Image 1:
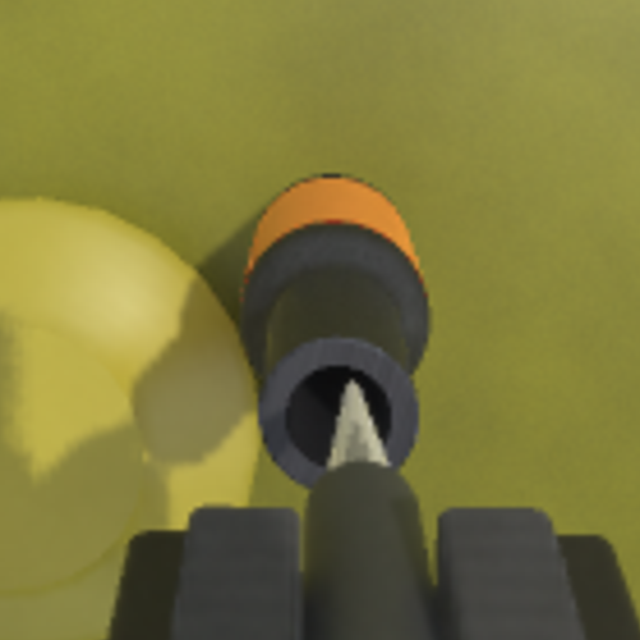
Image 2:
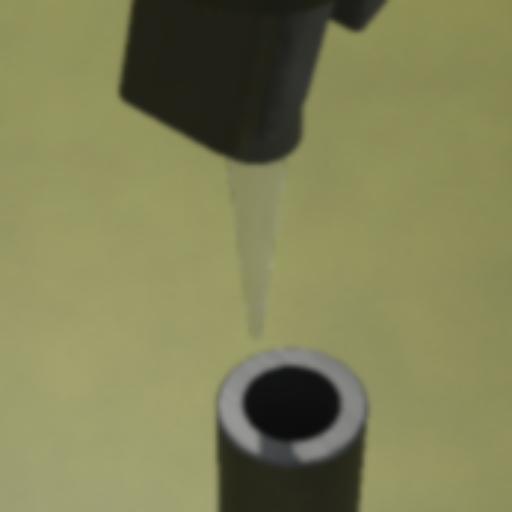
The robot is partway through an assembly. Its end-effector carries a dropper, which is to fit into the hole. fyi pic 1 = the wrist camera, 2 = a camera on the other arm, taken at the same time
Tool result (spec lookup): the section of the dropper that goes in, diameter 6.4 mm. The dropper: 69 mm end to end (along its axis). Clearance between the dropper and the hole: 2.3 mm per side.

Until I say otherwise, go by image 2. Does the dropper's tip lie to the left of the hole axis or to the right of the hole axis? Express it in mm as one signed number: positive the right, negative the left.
-4.1
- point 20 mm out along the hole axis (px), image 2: [295, 279]

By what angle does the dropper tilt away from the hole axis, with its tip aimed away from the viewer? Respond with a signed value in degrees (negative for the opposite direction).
0

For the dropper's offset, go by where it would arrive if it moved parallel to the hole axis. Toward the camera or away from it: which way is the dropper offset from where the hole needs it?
Away

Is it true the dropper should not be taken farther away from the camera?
Yes
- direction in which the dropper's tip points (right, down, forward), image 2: [0.06, 0.58, 0.81]
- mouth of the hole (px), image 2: [291, 403]
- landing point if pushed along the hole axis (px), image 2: [255, 376]
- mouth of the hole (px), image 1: [338, 417]
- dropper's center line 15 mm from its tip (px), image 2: [256, 239]
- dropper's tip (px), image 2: [255, 335]
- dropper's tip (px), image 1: [352, 388]
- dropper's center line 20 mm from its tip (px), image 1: [358, 468]
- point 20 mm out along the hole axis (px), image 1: [341, 496]
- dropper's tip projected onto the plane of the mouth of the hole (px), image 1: [350, 366]

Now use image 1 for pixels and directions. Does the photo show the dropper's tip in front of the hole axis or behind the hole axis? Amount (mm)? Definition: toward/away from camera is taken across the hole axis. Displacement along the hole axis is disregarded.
5.3 mm in front

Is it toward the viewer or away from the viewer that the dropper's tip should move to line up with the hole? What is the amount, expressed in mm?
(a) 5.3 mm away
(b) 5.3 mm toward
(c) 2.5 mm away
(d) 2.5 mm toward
a
